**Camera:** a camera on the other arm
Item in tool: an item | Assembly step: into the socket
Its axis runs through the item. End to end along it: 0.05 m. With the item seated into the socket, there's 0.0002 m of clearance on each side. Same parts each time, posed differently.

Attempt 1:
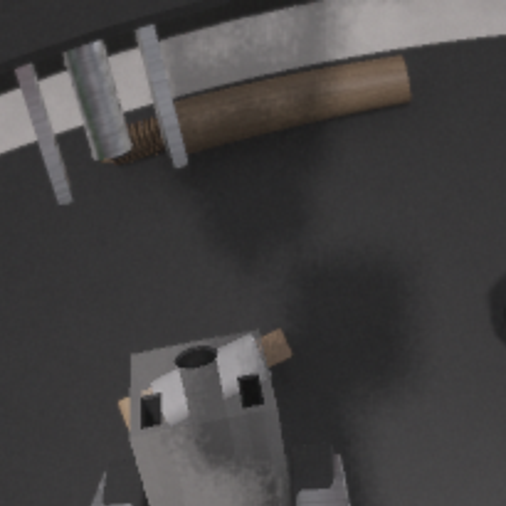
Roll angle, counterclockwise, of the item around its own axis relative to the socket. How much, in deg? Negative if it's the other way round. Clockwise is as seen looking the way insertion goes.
7.6
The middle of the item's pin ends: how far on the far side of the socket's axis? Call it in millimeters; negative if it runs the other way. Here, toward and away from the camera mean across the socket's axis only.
2
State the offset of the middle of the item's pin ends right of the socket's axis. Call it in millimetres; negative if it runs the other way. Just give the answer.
-4
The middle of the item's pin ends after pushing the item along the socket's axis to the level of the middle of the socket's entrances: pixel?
(164, 379)

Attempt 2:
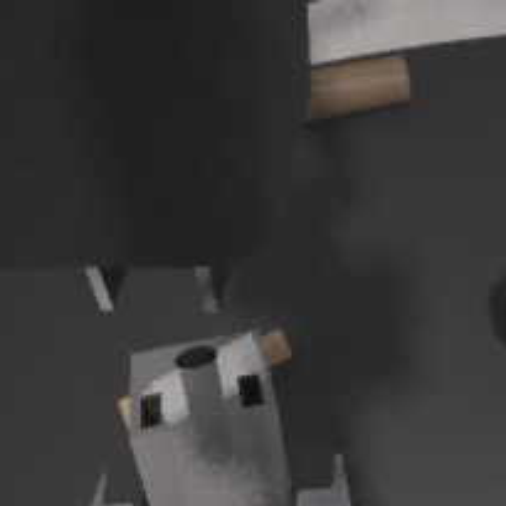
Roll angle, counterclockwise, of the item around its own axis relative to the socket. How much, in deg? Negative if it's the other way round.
-18.4
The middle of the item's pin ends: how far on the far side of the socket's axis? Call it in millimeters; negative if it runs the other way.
2
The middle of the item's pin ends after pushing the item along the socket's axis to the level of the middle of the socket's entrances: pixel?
(197, 372)
